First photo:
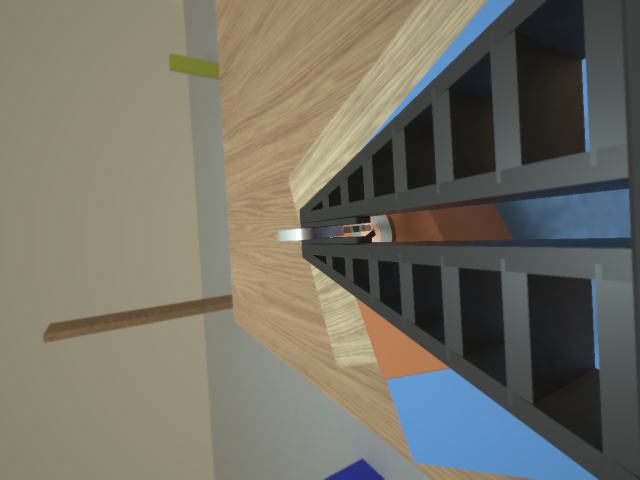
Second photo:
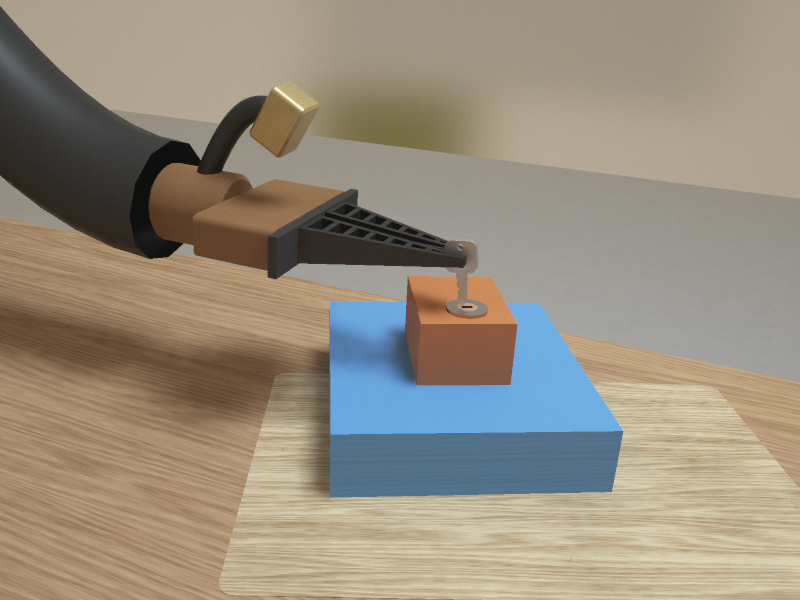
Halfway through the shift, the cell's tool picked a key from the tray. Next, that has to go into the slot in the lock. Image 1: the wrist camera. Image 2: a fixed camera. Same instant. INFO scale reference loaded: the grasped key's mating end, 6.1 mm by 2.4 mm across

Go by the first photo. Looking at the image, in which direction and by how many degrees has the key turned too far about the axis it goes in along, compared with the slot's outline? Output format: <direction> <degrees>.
clockwise 25
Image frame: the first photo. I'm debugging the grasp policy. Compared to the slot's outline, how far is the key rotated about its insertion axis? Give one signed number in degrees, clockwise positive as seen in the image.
25°
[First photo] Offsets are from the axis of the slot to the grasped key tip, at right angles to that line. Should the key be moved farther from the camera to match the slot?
Yes
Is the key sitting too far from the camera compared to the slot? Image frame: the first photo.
No
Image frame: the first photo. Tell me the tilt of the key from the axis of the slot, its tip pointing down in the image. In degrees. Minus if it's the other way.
-1
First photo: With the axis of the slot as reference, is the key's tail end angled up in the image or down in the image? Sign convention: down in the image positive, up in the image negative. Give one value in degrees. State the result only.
1
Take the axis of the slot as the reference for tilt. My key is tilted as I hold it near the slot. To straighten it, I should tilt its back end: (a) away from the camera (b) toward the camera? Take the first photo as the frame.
a
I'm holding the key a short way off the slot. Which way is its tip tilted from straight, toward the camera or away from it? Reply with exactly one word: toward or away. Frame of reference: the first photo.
away
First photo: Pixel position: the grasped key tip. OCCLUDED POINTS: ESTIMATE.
[369, 227]
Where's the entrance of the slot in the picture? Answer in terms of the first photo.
[370, 235]
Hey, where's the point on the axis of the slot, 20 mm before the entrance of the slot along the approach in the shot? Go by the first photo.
[329, 238]
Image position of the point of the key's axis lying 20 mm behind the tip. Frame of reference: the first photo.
[330, 231]
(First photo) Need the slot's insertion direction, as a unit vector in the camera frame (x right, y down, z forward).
[0.85, -0.07, 0.53]
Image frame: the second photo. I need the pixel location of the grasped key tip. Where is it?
[462, 304]
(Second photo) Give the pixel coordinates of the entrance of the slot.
[467, 307]
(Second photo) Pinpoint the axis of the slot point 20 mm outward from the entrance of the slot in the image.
[469, 274]
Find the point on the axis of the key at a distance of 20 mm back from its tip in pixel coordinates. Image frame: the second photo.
[461, 271]
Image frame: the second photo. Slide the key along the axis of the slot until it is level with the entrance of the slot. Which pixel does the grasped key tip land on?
[462, 308]
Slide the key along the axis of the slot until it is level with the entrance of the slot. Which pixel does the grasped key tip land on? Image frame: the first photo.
[373, 227]
